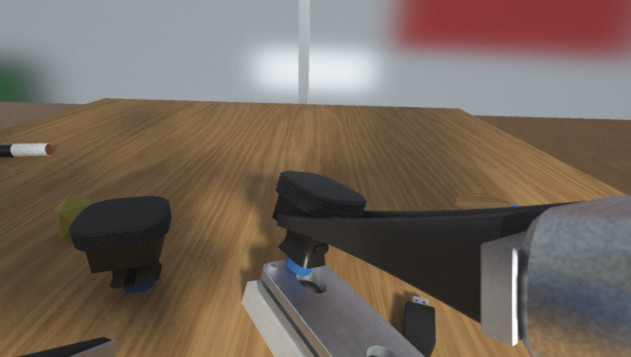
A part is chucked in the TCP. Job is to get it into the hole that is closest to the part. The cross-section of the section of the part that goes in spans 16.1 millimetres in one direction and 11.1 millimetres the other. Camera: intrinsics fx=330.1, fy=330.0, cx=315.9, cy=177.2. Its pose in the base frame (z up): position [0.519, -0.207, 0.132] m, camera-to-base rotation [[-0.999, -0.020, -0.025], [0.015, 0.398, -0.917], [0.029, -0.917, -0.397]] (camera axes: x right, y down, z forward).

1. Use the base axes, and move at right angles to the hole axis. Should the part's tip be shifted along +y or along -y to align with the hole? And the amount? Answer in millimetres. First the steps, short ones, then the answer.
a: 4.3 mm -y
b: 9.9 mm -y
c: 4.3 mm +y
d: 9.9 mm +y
Move right ≈ 9.1 mm, along [-0.96, 0.17, -0.20]
Move to the far side ≈ -8.5 mm, along [-0.13, -0.98, -0.18]
y: 9.1 × 0.17 + -8.5 × -0.98 = 9.9 mm
Final answer: d

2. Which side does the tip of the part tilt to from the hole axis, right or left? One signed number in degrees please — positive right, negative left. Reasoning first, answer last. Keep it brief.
Tip at (297, 267)
30 mm back along its center line: (313, 216)
If it were straight, that would be at (311, 216)
The difference has a component of 2.0 px right
At about 1.98 px/mm, that's 2.0 / 1.98 = 1.0 mm
Its rear end leans asin(1.0 / 30) = 2° that way, so its tip points left
Final answer: -2

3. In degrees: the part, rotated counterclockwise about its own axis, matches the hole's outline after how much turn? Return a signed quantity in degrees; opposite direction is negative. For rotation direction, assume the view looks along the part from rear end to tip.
-7

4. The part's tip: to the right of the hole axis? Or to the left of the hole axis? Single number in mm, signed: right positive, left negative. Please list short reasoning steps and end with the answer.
Tip at (297, 267), hole at (312, 281)
Gap along the axis ≈ 0.4 mm
Pushed straight in, it lands at (297, 268)
Its miss has a component of 17.8 px left
Scale that way ≈ 1.95 px/mm
Offset = 17.8 / 1.95 = 9.1 mm
Final answer: -9.1

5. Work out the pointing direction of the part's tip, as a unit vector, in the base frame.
[0.27, 0.17, -0.95]

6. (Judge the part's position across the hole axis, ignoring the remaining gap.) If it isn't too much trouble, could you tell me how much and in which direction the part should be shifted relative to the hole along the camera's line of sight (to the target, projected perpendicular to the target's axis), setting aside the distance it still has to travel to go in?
8.5 mm toward the camera

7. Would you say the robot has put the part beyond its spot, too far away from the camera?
Yes

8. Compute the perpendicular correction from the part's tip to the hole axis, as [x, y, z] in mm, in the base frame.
[-7.7, 9.8, -0.3]

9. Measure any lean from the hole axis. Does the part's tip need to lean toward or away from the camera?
It needs to lean away from the camera.

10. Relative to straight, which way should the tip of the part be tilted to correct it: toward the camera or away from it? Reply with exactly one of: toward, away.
away

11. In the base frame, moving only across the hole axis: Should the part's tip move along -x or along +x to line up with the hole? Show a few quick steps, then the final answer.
Move right ≈ 9.1 mm, along [-0.96, 0.17, -0.20]
Move to the far side ≈ -8.5 mm, along [-0.13, -0.98, -0.18]
x: 9.1 × -0.96 + -8.5 × -0.13 = -7.6 mm
Final answer: -x

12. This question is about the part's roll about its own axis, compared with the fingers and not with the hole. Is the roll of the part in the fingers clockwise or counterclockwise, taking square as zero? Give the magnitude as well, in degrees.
counterclockwise, 4°
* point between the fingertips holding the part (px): (308, 216)
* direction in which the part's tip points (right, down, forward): [-0.29, 0.93, 0.21]
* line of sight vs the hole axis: 59°
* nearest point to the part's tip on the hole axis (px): (312, 281)
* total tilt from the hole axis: 3°
